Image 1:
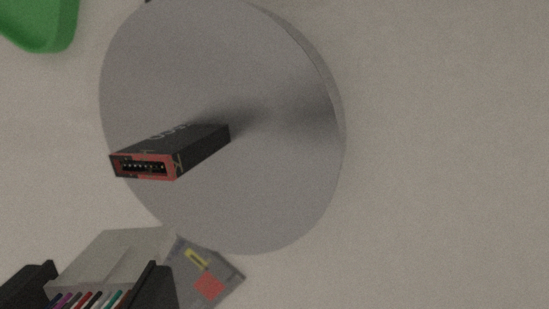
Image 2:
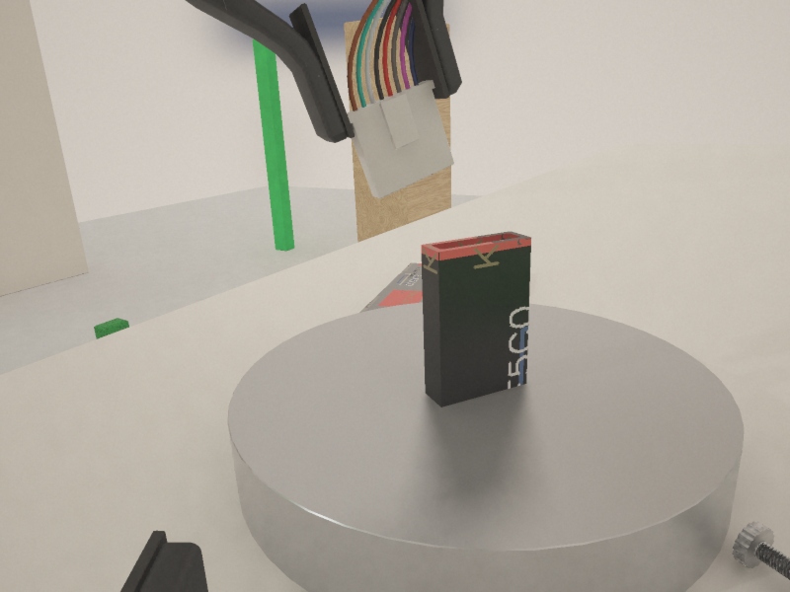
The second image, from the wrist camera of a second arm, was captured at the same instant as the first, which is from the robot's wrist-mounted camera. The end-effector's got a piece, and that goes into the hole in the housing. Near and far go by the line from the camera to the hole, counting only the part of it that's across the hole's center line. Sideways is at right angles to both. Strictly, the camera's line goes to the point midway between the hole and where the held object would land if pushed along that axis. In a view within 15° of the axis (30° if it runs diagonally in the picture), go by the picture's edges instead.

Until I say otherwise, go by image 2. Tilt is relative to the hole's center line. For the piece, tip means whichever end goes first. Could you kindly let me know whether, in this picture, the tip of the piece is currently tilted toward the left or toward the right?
The tip is tilted toward the right.
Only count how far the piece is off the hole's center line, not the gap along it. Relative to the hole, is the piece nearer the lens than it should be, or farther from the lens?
Farther
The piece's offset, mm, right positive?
-15.8 mm
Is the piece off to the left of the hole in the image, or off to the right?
It's off to the left.
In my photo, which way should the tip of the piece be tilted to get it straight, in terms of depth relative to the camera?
Toward the camera
